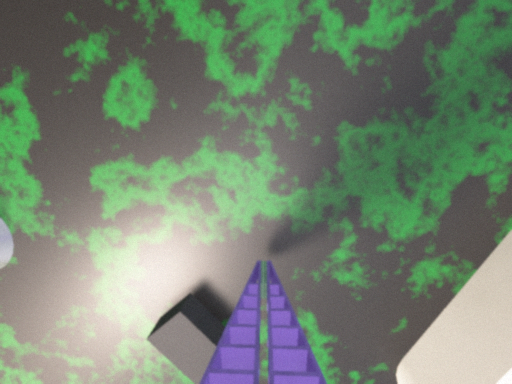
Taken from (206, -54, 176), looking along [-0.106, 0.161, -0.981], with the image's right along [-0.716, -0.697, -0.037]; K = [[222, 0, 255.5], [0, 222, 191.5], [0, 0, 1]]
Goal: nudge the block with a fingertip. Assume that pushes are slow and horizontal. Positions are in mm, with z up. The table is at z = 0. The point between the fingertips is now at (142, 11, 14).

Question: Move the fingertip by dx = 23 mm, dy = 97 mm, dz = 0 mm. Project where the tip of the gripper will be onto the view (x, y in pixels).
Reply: (164, 322)

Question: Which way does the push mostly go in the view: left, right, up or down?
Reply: left

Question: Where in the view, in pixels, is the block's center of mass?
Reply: (198, 342)

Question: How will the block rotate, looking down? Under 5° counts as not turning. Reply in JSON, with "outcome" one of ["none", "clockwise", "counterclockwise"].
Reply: {"outcome": "counterclockwise"}
